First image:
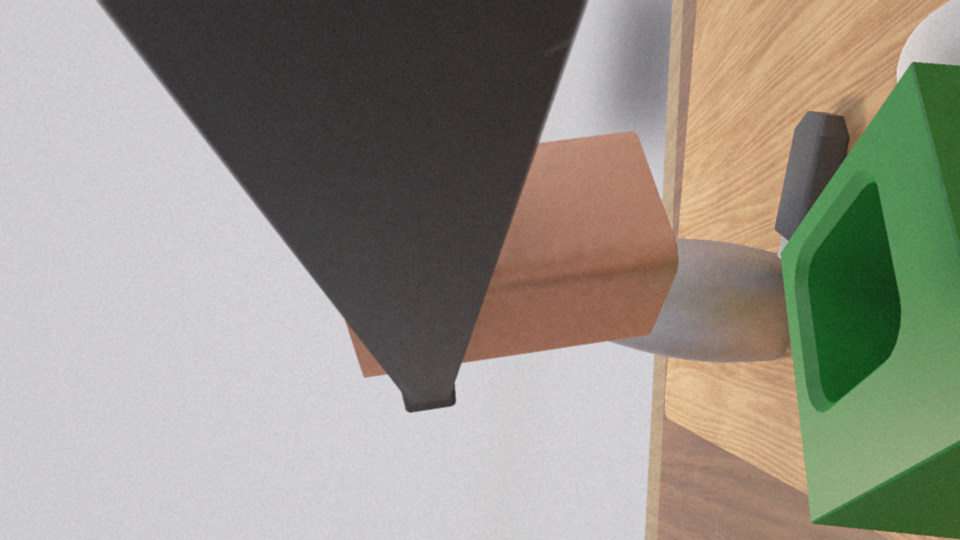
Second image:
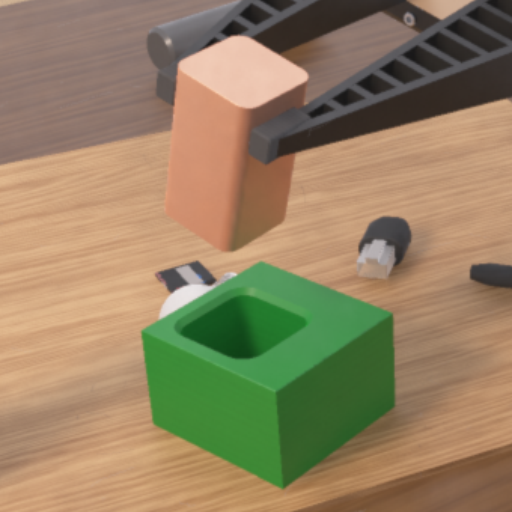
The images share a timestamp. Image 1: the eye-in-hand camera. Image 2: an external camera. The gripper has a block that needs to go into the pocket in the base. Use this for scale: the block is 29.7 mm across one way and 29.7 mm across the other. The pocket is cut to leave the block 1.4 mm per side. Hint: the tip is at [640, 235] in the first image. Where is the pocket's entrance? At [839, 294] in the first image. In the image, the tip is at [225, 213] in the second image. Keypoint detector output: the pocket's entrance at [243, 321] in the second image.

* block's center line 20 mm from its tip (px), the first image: [533, 250]
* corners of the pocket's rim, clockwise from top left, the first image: [866, 166], [900, 336], [813, 410], [795, 263]
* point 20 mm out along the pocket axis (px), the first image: [727, 283]
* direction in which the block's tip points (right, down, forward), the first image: [0.99, -0.14, 0.08]
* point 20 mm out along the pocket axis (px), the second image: [239, 268]
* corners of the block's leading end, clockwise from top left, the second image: [158, 209], [222, 173], [290, 217], [228, 256]
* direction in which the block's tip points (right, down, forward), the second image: [-0.18, 0.74, 0.65]
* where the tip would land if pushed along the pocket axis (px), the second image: [234, 311]
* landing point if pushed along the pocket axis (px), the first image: [840, 254]
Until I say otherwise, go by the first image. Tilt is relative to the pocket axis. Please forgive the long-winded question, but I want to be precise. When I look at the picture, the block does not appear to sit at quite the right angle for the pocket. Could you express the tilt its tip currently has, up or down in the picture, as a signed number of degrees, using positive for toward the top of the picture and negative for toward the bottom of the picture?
+13°
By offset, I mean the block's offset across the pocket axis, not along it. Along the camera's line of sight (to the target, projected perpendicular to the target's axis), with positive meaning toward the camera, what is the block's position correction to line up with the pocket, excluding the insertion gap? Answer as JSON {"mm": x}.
{"mm": 1.5}
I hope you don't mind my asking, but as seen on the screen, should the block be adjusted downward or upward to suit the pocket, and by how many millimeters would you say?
Downward, 7.2 mm
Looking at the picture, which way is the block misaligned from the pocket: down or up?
Up
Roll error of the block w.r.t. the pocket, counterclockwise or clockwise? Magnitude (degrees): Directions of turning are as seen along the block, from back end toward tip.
counterclockwise, 2°
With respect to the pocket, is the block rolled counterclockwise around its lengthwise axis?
yes
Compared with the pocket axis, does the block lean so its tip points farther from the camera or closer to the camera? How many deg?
farther, 8°
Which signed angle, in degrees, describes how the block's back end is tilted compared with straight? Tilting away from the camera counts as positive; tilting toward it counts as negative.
-8°
